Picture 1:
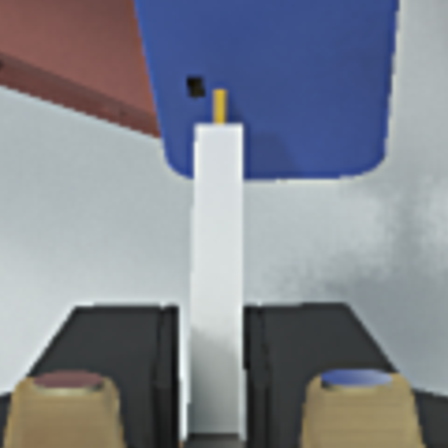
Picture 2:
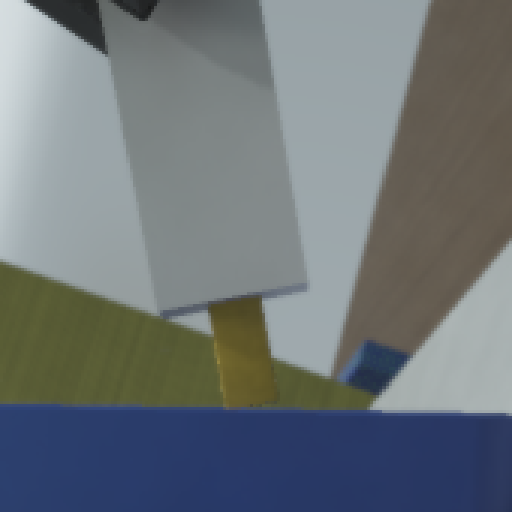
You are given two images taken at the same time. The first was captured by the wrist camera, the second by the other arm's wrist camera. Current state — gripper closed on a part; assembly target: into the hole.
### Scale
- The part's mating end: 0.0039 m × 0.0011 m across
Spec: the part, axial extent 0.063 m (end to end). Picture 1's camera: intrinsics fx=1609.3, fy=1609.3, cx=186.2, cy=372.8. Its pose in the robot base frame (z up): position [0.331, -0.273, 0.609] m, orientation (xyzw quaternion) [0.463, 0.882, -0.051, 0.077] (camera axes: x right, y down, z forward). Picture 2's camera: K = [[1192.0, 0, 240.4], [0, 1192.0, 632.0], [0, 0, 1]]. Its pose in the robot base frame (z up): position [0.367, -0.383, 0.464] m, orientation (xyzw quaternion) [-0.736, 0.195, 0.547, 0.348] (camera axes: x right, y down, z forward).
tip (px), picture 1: (220, 101)
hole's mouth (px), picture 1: (195, 86)
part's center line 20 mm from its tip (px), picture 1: (217, 271)
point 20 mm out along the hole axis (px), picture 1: (194, 278)
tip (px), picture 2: (252, 405)
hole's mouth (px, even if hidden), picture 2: (223, 410)
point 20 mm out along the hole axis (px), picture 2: (228, 106)
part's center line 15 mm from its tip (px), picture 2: (213, 188)
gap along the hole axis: 0.5 mm
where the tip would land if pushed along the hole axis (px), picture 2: (252, 412)
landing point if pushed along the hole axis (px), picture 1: (220, 96)

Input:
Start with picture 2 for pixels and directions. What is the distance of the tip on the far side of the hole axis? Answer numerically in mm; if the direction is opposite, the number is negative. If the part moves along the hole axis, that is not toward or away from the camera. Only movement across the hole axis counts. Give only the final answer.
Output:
+2.3

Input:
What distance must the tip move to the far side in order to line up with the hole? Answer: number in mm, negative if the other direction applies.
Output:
-2.3

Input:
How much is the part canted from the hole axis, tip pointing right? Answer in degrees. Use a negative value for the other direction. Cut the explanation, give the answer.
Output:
+11

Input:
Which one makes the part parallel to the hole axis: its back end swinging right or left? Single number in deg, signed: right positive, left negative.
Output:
+11

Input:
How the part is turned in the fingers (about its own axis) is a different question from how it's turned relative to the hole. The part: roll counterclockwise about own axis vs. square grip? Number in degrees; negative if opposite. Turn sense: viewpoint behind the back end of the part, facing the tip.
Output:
0
